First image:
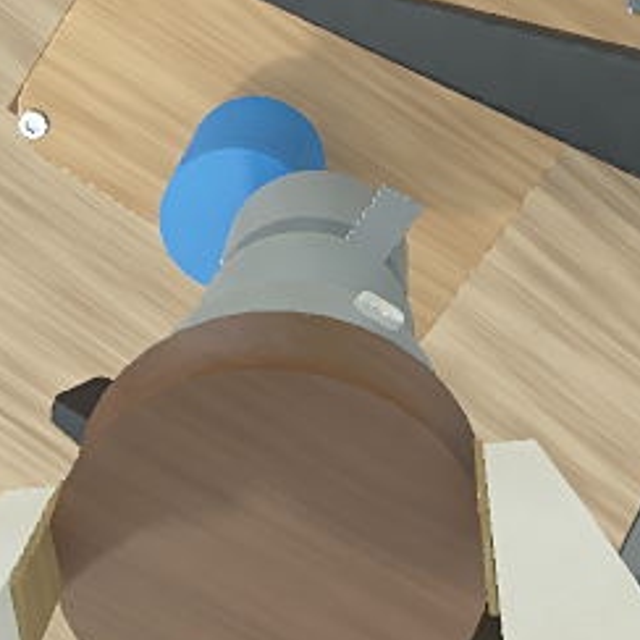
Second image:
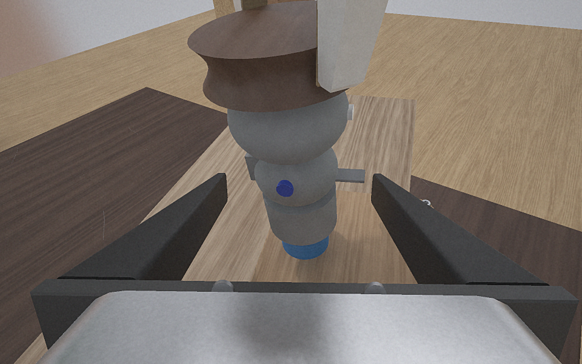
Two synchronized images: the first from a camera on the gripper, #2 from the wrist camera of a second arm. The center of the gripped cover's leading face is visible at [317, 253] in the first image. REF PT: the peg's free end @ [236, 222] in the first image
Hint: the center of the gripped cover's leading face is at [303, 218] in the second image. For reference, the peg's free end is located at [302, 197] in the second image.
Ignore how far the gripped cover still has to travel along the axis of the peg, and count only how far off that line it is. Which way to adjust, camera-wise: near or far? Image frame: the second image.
Far.

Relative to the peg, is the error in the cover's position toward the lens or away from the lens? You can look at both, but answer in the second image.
Toward the lens

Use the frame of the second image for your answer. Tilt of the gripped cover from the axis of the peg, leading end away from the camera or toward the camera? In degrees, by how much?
1 degree away

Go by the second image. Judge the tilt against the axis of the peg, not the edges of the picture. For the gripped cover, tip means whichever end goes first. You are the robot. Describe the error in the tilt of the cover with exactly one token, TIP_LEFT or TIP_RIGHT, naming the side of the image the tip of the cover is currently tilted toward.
TIP_RIGHT
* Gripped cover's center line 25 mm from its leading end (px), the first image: [307, 324]
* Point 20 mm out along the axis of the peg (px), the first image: [220, 268]
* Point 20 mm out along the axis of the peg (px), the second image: [300, 165]
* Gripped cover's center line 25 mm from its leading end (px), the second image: [297, 176]
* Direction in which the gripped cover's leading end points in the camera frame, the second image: [0.12, 0.74, 0.66]
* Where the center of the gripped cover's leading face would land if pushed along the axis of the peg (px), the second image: [303, 220]
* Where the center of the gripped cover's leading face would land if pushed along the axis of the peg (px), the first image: [318, 251]
